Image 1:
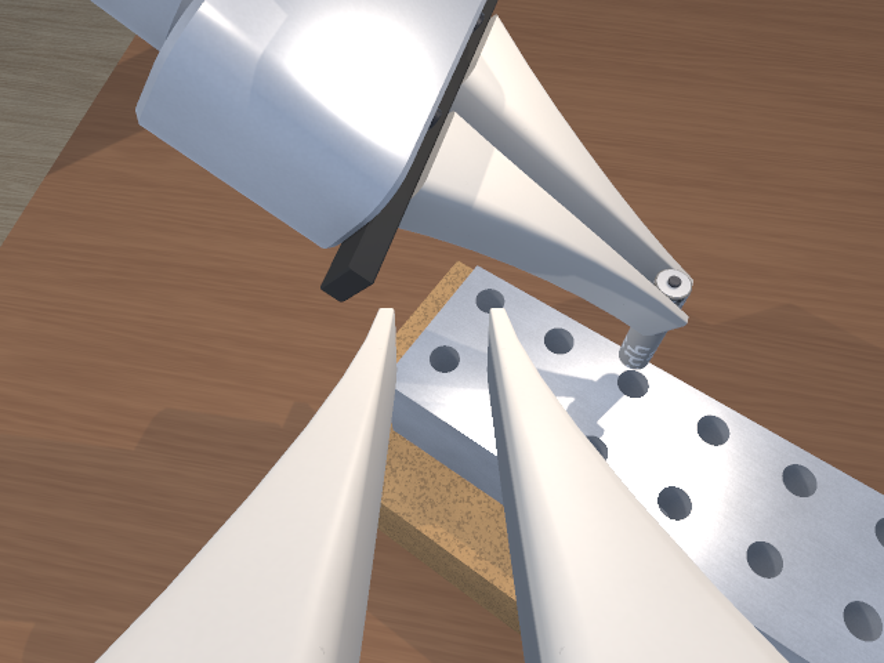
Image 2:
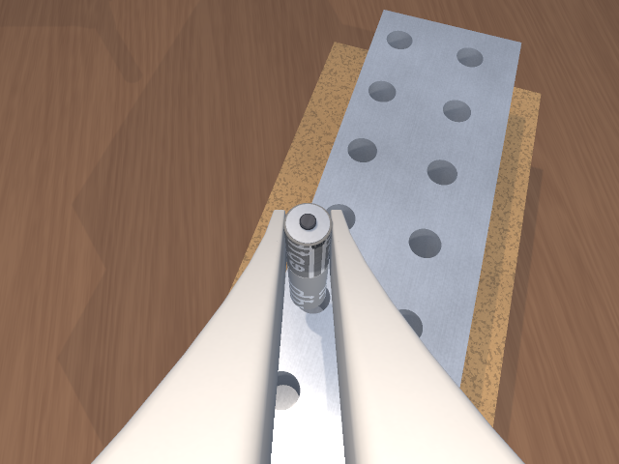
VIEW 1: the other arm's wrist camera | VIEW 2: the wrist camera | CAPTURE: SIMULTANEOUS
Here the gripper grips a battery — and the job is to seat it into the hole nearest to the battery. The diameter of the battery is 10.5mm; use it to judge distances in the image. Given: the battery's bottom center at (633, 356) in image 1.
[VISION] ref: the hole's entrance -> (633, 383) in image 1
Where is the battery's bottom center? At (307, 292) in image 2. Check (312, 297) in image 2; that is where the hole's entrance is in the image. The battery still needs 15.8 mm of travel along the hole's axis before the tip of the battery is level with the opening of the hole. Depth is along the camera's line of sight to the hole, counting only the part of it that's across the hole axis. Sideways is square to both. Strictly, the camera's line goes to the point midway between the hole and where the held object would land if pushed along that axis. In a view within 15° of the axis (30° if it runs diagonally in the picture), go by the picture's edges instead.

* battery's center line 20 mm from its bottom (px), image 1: (650, 326)
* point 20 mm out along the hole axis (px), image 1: (648, 359)
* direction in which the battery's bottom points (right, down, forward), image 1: [0.00, 0.51, 0.86]
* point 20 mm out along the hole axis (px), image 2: (315, 274)
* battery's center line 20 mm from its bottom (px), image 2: (307, 266)
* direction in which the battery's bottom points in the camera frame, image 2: [0.00, 0.45, 0.89]
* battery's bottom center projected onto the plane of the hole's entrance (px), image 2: (306, 309)
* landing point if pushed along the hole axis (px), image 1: (622, 376)
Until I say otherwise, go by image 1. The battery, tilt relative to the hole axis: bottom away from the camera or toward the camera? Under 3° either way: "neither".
neither
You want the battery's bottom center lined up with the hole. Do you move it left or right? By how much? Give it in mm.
4 mm right
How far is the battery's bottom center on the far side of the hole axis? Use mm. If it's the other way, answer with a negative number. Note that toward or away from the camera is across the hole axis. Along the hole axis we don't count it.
1
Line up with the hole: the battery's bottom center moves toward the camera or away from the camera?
toward
